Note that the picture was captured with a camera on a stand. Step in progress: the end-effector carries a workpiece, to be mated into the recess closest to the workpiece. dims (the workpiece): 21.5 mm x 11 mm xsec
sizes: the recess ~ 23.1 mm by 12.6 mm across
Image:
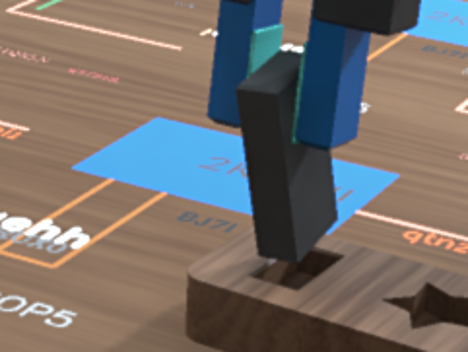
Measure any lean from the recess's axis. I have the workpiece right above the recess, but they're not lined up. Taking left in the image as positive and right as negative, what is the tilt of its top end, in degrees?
9°
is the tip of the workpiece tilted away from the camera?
yes
